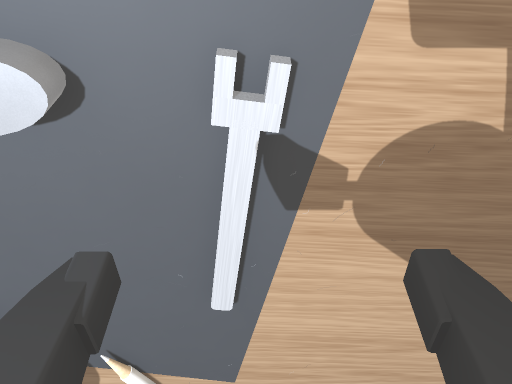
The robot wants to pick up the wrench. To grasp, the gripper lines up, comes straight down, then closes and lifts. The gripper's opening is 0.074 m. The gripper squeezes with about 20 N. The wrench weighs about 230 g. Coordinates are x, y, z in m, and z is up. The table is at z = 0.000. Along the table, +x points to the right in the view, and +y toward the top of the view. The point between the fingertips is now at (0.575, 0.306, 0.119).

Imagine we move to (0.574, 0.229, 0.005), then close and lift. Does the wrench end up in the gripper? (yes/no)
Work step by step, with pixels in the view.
Open fingertips: (194, 207) and (321, 205)
Their height above the table: 0.005 m
Way in: clear.
The fingers overlap it by 0.004 m from their tips.
Width at the pads: 0.015 m
Once gripped, the pads press on it head-on.
Weight: about 230 g
Center of mass: (235, 198), 0.007 m horizontally from the middle of where it's gripped
The pads can hold that.
Answer: yes
